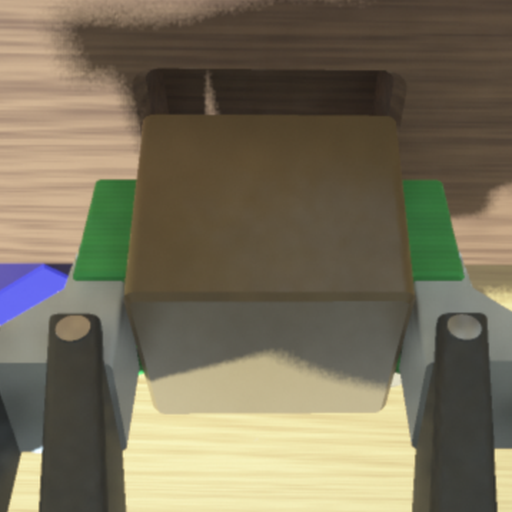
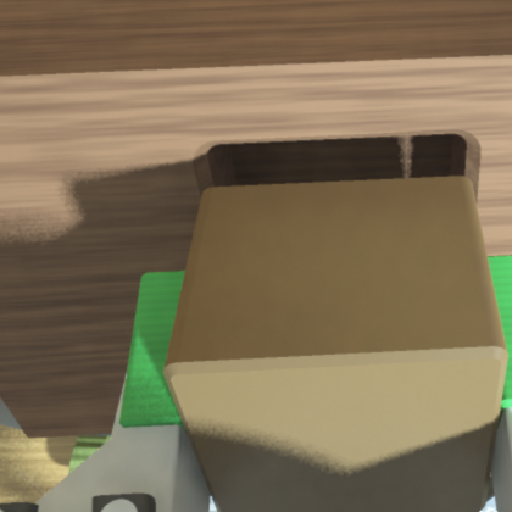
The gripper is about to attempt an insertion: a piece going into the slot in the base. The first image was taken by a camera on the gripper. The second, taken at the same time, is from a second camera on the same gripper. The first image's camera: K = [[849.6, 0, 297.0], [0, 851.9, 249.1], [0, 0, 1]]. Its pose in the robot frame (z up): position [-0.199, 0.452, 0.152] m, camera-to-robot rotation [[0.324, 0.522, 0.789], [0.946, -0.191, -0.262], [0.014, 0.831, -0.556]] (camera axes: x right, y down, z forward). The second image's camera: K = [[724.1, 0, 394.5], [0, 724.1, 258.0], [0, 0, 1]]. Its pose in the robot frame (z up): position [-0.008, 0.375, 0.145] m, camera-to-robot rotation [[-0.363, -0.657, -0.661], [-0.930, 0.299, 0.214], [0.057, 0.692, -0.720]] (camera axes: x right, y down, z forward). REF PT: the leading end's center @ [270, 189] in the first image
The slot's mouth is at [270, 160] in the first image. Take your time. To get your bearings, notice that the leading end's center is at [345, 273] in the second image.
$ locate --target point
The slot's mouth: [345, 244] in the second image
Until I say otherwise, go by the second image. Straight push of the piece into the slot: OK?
Yes. It's lined up and straight, so slide it straight in.
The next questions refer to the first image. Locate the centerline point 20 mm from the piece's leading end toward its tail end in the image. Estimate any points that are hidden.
[270, 285]
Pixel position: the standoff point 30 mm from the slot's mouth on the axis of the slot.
[269, 302]
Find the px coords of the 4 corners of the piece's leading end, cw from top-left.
[148, 114], [390, 115], [367, 249], [172, 249]
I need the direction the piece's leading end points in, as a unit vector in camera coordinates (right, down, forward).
[-0.02, -0.83, 0.56]
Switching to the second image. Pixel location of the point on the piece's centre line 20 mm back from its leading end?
[346, 369]
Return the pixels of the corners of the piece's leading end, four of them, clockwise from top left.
[208, 188], [465, 176], [454, 340], [248, 351]
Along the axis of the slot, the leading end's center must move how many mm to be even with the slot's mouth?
7.0 mm
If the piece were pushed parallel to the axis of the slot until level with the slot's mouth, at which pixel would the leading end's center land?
[345, 245]
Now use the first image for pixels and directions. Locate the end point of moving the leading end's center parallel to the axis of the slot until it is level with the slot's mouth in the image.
[270, 159]
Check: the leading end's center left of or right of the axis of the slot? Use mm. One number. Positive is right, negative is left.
0.0
